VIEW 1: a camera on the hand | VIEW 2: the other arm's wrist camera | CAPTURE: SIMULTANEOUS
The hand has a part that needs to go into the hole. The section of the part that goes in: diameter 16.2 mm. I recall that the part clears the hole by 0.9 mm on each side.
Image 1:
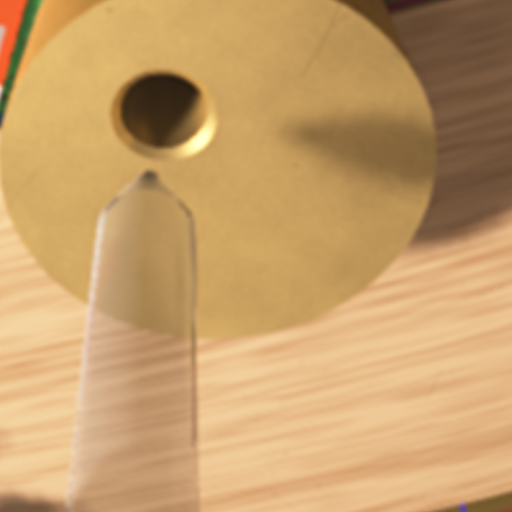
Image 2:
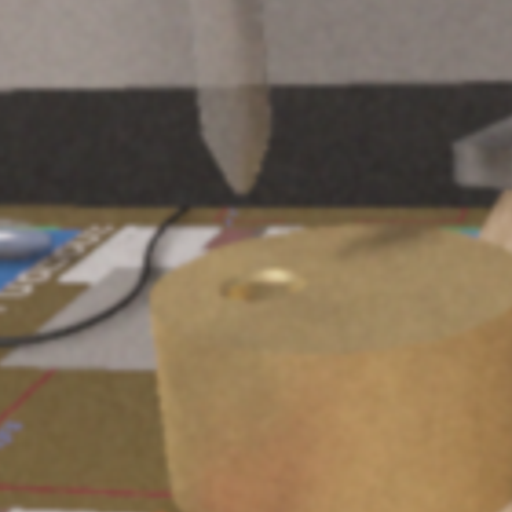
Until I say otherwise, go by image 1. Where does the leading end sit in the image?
(149, 179)

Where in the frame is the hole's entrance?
(163, 116)

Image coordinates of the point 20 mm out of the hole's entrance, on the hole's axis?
(161, 171)

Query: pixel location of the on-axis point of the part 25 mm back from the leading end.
(144, 270)

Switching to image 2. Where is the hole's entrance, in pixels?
(261, 285)

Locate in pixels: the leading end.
(242, 190)

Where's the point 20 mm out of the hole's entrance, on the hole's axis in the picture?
(254, 208)

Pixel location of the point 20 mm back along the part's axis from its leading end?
(235, 108)

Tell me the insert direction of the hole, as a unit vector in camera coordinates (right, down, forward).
[0.05, 0.95, 0.32]

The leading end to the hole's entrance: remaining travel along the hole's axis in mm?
25.0 mm

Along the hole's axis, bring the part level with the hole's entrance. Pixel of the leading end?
(251, 287)

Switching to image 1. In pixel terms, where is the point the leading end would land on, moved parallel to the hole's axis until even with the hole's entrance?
(153, 109)

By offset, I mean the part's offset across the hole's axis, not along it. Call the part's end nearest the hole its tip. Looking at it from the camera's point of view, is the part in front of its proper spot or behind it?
front

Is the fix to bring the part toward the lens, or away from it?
Away from the lens, 1.4 mm.

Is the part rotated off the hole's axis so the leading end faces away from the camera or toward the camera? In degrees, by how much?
0.0 degrees
